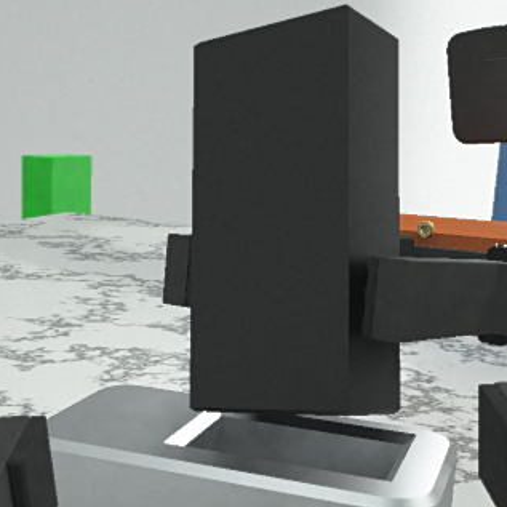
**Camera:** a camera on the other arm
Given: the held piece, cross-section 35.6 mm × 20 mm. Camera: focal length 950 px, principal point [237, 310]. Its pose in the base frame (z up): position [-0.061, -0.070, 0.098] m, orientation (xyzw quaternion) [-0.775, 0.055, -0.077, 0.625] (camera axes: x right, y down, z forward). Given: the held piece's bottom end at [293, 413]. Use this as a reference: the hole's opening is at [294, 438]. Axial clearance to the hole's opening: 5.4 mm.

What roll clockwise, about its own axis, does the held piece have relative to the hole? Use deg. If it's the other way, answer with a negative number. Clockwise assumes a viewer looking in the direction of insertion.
17
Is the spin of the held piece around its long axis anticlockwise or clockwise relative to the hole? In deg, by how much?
Clockwise, 17°
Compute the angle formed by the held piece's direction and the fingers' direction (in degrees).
84°
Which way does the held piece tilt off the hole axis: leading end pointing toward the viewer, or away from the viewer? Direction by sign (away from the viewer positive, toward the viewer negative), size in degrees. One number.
-16
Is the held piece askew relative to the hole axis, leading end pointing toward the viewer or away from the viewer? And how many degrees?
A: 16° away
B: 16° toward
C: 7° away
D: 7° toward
B
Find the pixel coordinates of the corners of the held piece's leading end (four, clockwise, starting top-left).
[195, 411], [249, 410], [394, 414], [346, 416]
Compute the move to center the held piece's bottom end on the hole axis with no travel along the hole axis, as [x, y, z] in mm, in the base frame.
[0.8, 0.8, 0.0]
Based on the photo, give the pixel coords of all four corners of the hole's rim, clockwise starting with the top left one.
[177, 440], [221, 406], [405, 435], [382, 476]
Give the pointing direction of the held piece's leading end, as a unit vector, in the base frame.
[-0.01, -0.29, -0.96]
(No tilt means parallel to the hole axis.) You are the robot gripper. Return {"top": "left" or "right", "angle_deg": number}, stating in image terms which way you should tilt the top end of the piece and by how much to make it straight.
{"top": "right", "angle_deg": 4}
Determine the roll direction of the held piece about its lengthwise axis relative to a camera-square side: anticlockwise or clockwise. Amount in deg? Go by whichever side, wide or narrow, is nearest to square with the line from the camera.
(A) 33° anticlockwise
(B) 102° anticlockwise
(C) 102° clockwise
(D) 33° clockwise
D
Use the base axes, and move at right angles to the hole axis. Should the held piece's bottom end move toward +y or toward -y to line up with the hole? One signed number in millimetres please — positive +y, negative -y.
0.8
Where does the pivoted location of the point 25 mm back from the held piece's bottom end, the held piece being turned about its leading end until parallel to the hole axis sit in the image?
[301, 286]
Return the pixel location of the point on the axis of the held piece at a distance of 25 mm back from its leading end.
[294, 284]
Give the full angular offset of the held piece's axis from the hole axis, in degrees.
17°
